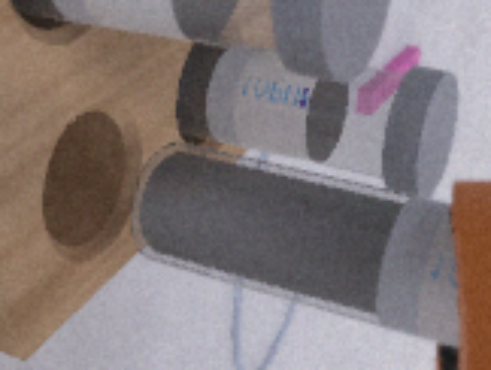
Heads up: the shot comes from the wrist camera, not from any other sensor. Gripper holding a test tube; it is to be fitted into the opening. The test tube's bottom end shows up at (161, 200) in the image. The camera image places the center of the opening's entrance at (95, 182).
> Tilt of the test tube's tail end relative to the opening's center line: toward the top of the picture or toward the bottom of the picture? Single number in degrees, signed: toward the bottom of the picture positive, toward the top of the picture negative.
-0.2
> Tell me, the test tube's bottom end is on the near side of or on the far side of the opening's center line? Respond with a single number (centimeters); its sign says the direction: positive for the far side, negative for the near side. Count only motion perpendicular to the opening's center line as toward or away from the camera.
0.1
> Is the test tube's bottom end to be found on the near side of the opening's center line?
no
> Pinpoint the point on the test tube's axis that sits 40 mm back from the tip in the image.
(441, 272)
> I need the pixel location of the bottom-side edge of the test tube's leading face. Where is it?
(147, 253)
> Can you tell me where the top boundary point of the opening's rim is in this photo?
(113, 114)
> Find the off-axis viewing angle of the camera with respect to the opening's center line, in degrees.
55.3°
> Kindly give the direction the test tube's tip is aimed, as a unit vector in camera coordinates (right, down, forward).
[-0.92, -0.23, 0.31]
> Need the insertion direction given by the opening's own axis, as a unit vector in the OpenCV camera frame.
[-0.92, -0.23, 0.31]
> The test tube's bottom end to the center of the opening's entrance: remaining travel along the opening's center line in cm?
1.0 cm
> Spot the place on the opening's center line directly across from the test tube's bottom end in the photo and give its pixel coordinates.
(156, 198)
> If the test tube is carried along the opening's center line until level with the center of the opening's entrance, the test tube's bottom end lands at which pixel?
(100, 184)
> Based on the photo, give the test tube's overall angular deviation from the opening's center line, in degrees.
0.2°
